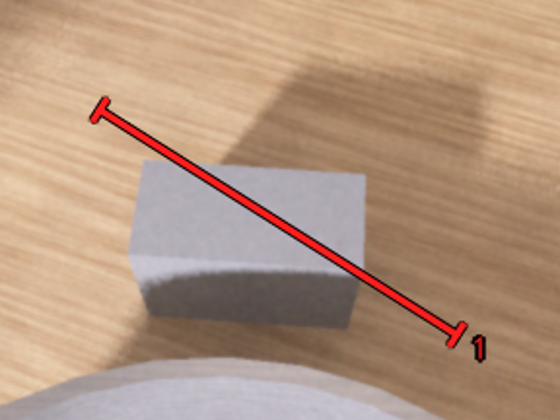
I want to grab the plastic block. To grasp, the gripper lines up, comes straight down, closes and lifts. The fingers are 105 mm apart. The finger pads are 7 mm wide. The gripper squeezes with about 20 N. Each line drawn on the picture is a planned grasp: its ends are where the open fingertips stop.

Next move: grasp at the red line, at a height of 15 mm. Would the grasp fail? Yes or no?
Yes
